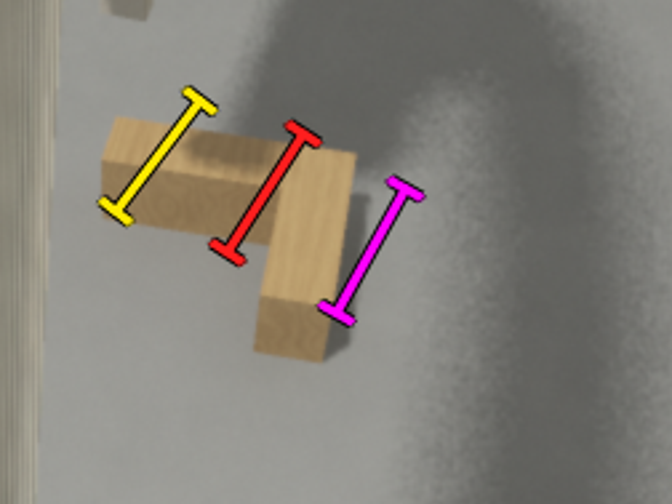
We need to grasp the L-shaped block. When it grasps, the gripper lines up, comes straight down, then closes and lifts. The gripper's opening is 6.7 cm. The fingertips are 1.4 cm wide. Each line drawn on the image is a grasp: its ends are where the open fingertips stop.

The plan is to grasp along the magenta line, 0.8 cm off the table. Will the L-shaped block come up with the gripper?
No
